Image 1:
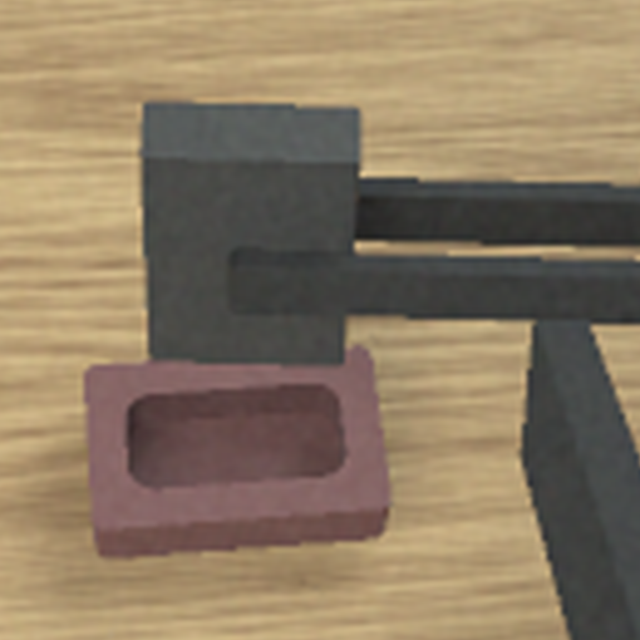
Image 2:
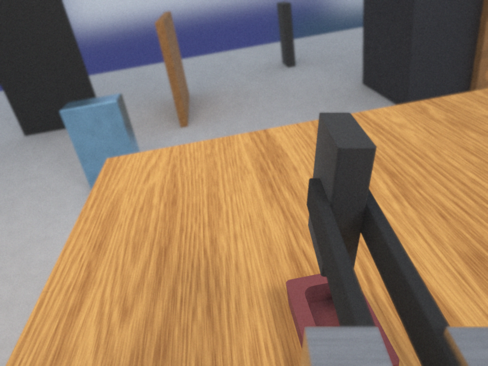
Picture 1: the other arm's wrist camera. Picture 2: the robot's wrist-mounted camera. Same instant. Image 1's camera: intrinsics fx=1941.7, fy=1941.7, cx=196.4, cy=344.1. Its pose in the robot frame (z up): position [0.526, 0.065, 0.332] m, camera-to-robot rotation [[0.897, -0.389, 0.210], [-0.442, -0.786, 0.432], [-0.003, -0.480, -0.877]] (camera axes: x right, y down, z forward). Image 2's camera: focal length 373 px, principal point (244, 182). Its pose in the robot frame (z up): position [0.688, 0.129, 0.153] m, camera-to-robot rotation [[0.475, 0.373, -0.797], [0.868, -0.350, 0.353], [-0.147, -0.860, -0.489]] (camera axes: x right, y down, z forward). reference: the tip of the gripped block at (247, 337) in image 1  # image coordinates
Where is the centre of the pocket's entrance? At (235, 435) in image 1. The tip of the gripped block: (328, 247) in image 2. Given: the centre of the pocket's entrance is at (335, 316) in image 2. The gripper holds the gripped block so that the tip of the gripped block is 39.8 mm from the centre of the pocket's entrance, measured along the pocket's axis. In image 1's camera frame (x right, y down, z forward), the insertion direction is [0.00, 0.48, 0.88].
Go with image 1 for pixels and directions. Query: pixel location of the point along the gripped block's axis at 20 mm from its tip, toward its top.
(248, 257)

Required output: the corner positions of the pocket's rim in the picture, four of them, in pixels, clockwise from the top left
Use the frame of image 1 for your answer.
(123, 396), (337, 380), (349, 474), (129, 491)

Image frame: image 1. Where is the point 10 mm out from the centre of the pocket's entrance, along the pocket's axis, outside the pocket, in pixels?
(235, 410)

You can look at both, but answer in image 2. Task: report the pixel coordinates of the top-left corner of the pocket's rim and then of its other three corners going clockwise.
(302, 288), (340, 280), (375, 351), (328, 360)

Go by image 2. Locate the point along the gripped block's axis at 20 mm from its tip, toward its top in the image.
(334, 203)

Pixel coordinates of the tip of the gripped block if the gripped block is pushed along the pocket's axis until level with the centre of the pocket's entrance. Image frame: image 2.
(331, 319)

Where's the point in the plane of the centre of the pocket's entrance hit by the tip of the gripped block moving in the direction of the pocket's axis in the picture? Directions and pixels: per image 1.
(242, 444)

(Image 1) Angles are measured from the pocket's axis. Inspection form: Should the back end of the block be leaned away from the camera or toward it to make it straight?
The back end should be leaned 8° toward the camera.

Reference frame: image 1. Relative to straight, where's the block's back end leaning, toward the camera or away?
It's leaning away from the camera.

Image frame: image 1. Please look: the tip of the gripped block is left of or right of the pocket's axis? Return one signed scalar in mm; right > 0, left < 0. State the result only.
+1.4

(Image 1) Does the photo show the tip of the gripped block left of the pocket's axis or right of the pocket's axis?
Right

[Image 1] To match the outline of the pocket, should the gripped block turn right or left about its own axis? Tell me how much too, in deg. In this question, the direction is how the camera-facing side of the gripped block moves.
7° right

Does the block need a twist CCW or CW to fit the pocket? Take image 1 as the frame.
It needs a 7° twist CCW.

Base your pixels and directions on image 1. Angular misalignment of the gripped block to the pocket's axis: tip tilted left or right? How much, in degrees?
1° right

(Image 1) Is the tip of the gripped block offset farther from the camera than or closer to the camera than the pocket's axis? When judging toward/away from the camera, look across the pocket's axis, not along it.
Closer

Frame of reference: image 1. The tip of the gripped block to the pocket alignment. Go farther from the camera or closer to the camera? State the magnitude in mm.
1.8 mm farther
